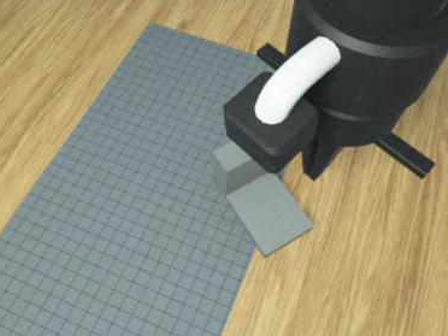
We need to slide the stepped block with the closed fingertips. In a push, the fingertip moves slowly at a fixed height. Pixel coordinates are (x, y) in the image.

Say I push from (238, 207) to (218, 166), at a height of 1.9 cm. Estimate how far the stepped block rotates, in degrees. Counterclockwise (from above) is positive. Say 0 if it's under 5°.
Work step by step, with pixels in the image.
In the image, it goes mostly up.
The center of mass is at (251, 179).
The push's line passes left of the center of mass.
Pushing up, left of the center of mass, turns it clockwise.
Answer: -46
